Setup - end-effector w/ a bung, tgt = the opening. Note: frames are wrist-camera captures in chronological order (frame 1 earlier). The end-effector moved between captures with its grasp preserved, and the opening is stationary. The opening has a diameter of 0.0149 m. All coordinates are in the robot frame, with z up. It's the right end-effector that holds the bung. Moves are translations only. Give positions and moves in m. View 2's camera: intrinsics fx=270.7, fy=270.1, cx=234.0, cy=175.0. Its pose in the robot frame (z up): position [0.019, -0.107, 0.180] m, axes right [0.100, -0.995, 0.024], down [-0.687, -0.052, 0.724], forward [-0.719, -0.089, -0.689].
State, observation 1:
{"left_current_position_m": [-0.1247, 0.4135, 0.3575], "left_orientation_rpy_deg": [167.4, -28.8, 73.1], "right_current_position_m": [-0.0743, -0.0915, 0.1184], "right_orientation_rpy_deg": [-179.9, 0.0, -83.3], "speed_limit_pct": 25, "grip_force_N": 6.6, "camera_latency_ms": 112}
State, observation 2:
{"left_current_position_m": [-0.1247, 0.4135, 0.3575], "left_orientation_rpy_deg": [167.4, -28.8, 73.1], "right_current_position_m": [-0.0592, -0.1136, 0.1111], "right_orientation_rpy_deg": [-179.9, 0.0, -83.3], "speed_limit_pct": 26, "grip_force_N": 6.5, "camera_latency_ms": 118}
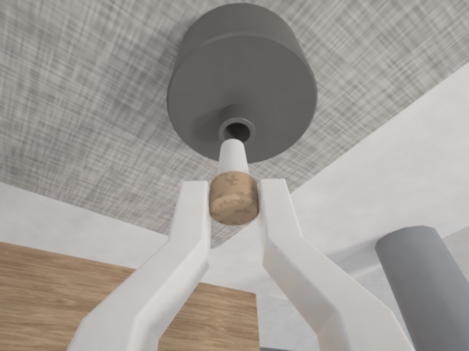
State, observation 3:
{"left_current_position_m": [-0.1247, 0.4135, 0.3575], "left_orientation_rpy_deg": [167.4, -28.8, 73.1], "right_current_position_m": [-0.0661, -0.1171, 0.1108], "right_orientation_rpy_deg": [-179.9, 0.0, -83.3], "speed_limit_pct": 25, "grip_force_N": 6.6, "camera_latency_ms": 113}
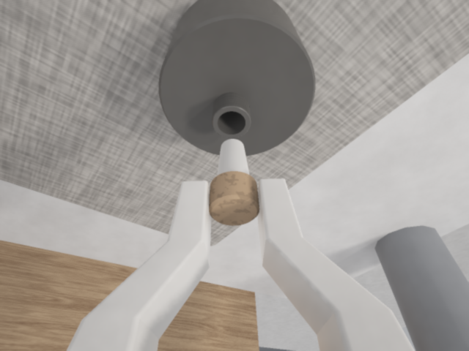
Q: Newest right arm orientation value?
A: [-179.9, 0.0, -83.3]
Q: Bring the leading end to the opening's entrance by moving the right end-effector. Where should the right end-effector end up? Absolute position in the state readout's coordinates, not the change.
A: [-0.0660, -0.1170, 0.0911]
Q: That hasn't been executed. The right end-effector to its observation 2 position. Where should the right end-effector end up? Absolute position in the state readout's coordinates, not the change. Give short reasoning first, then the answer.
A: Now at [-0.0661, -0.1171, 0.1108]
Move by [0.0069, 0.0035, 0.0003]
x: -0.0661 + 0.0069 = -0.0592
y: -0.1171 + 0.0035 = -0.1136
z: 0.1108 + 0.0003 = 0.1111
=> [-0.0592, -0.1136, 0.1111]
